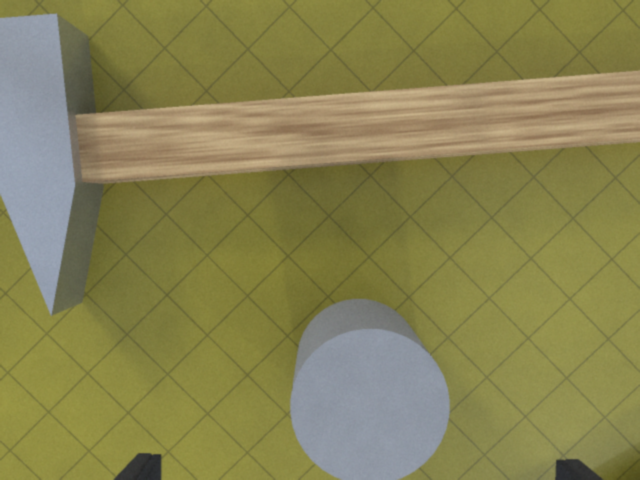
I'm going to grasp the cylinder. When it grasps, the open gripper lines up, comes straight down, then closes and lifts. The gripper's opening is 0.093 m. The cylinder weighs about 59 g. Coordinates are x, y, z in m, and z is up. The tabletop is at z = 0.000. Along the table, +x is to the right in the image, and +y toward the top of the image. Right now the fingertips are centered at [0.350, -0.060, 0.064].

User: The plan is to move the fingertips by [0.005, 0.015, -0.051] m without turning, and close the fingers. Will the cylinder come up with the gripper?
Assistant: Yes.

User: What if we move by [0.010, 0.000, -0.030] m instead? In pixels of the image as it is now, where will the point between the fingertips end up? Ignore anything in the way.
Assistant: [387, 427]

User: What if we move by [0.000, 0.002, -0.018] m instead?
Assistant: [354, 436]

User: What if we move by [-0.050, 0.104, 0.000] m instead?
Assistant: [138, 30]

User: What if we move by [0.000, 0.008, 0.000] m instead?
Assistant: [358, 443]
